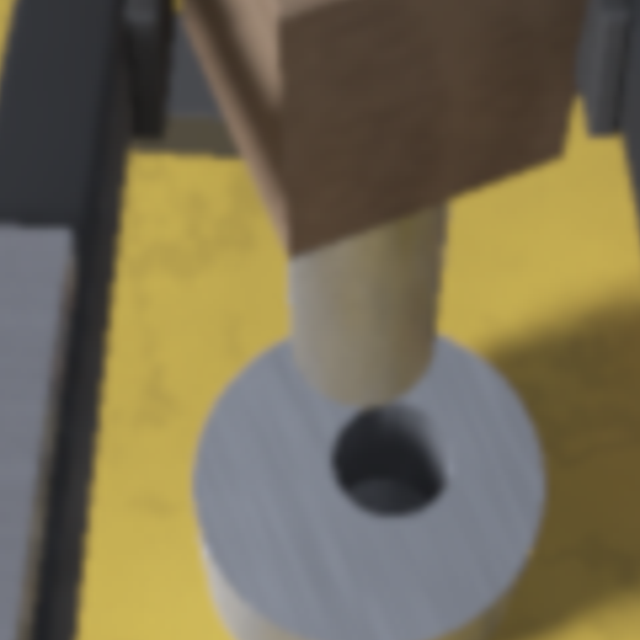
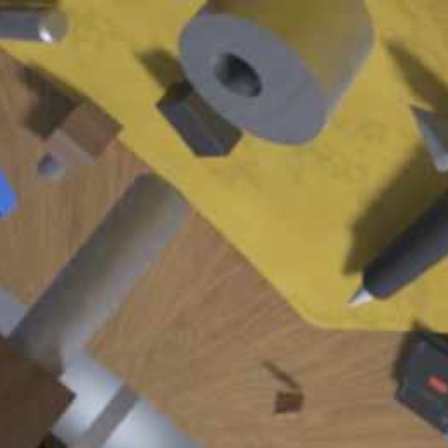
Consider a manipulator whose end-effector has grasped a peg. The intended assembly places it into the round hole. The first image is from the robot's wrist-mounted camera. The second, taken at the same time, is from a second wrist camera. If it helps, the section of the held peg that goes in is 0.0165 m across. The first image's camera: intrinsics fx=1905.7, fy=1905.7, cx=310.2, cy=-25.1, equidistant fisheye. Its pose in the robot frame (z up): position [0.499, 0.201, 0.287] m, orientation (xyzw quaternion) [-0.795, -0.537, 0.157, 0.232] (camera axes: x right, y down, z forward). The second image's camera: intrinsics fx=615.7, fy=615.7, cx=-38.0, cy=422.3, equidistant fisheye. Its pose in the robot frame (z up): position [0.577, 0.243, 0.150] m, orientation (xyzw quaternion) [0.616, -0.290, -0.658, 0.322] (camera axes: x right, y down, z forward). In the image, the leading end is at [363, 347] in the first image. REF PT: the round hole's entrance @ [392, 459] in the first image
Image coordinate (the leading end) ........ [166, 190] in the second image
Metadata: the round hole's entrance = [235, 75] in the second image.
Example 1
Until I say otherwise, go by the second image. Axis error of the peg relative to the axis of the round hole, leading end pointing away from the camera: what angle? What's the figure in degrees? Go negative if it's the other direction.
-2
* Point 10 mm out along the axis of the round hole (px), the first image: [395, 436]
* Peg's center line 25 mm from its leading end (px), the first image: [366, 252]
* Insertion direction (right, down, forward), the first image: [0.00, 0.54, 0.84]
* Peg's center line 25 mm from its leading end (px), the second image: [110, 261]
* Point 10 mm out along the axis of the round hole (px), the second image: [218, 96]
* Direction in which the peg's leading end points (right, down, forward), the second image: [0.62, -0.78, -0.11]
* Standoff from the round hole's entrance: 43.3 mm
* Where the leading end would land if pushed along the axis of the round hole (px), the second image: [247, 88]
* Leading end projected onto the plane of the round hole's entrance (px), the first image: [355, 462]

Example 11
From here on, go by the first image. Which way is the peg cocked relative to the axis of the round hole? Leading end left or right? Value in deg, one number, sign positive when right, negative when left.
1

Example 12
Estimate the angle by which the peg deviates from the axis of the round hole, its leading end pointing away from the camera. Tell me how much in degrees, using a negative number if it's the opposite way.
-2
